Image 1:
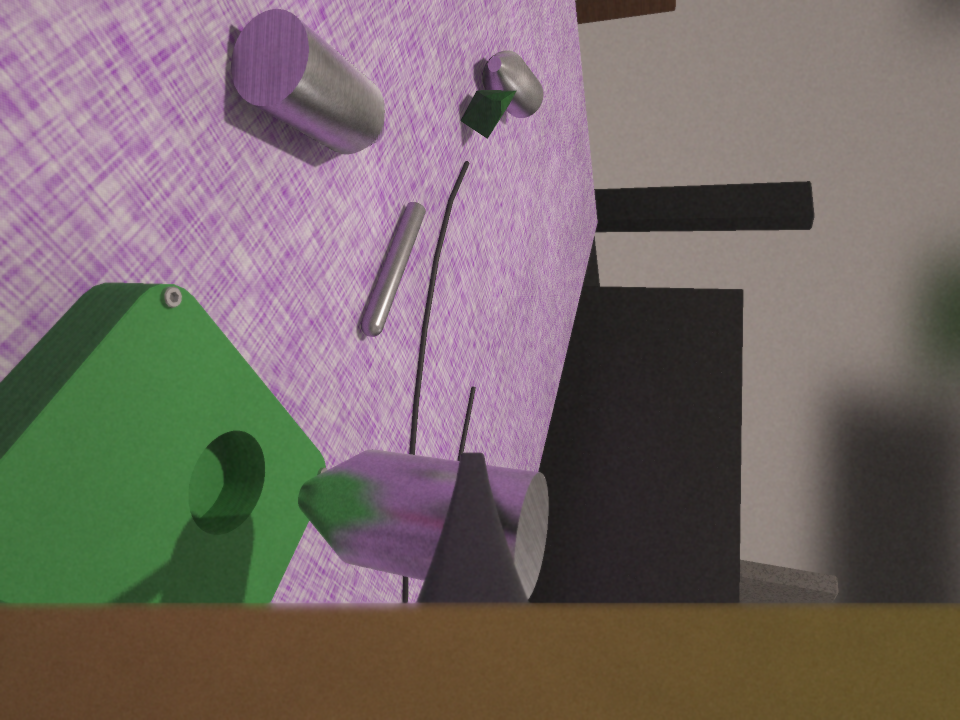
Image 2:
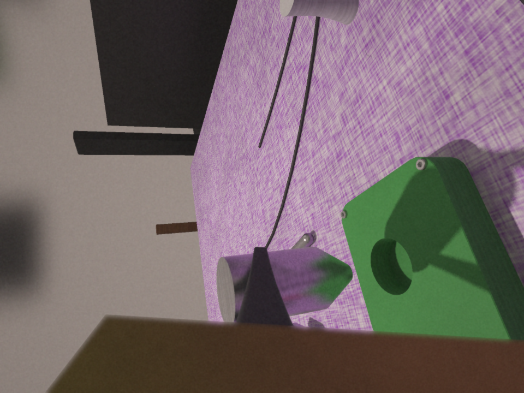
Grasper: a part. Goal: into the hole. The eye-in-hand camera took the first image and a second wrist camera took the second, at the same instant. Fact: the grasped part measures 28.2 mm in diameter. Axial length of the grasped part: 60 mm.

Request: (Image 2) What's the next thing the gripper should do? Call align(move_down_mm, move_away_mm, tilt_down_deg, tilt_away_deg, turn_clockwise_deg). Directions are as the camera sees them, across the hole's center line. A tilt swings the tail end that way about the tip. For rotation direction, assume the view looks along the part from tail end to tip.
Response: align(0.0, -0.1, 0, 0, 0)

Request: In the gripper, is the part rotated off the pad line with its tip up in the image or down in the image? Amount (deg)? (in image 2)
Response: Up, 1 degree

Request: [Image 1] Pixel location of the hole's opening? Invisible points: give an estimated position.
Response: [229, 482]

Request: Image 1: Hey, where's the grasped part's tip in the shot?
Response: [308, 495]

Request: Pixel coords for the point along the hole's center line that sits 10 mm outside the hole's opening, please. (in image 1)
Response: [258, 487]

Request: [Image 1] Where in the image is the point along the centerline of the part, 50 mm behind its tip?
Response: [488, 527]

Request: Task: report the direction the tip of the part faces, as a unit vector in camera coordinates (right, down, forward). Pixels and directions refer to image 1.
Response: [-0.93, -0.06, 0.36]

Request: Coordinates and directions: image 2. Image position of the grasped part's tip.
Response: [347, 272]

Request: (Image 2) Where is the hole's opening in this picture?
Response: [389, 266]

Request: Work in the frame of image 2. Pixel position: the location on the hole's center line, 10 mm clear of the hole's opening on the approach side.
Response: [374, 268]

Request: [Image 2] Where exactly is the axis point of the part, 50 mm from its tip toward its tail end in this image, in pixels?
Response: [248, 287]

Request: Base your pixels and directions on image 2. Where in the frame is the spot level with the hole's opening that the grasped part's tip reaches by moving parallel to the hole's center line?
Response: [389, 266]

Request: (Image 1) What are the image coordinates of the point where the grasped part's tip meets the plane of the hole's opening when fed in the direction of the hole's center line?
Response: [229, 481]
